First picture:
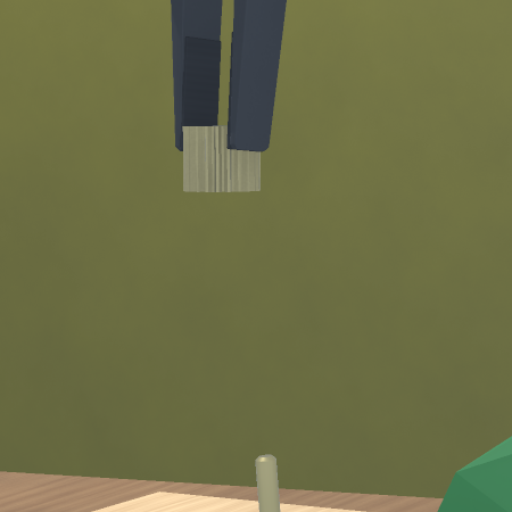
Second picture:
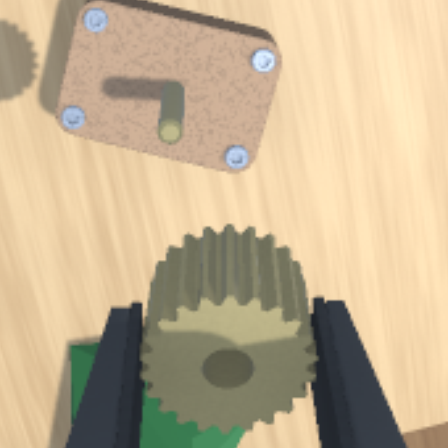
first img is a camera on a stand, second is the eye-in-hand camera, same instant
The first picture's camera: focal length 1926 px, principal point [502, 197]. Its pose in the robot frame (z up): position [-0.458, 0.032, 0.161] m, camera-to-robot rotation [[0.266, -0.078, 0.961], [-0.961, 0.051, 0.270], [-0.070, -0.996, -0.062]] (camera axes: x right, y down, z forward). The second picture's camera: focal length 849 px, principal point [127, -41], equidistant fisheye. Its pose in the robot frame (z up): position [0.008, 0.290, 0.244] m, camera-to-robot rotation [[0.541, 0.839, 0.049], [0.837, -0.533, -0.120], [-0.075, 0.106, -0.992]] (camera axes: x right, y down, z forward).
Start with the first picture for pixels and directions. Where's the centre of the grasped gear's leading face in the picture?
[222, 190]
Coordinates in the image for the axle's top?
[265, 456]
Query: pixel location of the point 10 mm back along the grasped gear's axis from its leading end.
[221, 156]
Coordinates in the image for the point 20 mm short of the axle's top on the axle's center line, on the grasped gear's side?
[260, 388]
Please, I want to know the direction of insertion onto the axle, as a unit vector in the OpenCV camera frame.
[0.07, 1.00, 0.06]
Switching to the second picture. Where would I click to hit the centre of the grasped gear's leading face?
[227, 290]
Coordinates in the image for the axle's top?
[170, 133]
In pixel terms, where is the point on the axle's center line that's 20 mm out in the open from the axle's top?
[167, 162]
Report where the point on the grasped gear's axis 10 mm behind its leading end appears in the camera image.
[227, 329]
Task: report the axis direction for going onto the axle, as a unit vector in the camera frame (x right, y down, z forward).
[0.07, -0.11, 0.99]
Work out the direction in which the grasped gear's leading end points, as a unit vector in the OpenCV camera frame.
[0.10, -0.17, 0.98]
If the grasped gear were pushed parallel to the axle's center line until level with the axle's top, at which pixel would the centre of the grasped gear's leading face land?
[215, 130]
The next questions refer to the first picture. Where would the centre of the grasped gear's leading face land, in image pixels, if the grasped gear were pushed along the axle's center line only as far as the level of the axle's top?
[242, 453]
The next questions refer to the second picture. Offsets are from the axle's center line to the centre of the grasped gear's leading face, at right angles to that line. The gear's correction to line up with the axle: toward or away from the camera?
Away
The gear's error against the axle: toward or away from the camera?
Toward
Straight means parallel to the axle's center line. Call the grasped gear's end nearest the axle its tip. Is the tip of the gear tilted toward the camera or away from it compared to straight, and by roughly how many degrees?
Toward the camera, 4°
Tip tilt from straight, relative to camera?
4° toward the camera.
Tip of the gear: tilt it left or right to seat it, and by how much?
Left by 2°
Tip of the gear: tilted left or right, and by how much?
Right by 2°
